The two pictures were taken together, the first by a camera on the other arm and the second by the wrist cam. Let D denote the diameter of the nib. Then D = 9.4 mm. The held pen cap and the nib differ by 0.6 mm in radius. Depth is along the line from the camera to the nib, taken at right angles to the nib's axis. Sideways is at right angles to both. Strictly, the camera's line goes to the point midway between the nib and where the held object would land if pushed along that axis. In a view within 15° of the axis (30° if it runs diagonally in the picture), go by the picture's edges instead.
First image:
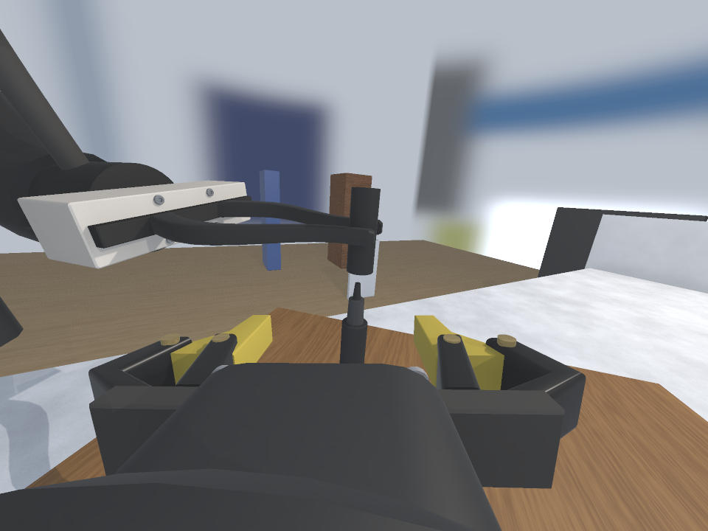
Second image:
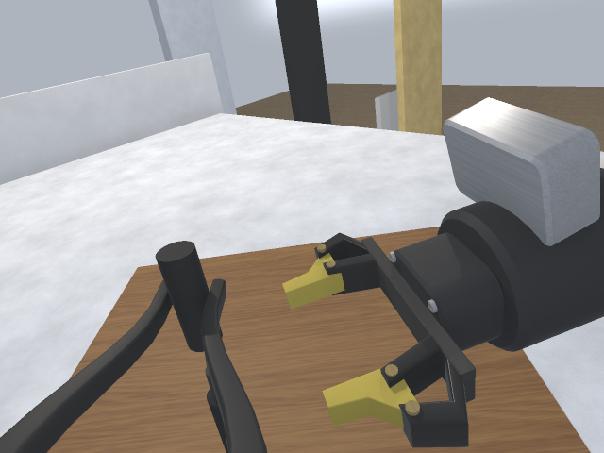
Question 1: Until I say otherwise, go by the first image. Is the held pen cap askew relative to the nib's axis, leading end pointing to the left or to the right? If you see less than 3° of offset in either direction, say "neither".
neither
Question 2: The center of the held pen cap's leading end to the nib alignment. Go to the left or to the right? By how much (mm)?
0.5 mm left
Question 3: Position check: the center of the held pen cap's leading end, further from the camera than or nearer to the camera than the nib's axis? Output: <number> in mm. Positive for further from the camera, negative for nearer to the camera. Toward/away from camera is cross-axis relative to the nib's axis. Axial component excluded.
0.1
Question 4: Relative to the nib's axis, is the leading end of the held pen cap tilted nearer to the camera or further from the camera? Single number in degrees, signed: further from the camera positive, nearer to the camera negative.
0
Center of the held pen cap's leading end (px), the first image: (359, 271)
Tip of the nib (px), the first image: (357, 282)
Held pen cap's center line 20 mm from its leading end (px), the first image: (362, 233)
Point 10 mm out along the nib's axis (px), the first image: (359, 264)
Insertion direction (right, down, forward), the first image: [-0.07, 0.96, 0.27]
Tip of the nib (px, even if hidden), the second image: (209, 352)
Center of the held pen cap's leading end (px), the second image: (205, 339)
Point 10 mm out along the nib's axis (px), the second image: (203, 333)
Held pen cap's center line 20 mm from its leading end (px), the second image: (191, 299)
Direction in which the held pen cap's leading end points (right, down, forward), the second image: [0.15, 0.88, 0.46]
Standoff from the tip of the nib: 6.5 mm
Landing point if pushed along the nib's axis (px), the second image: (209, 351)
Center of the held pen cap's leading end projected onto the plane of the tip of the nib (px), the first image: (358, 283)
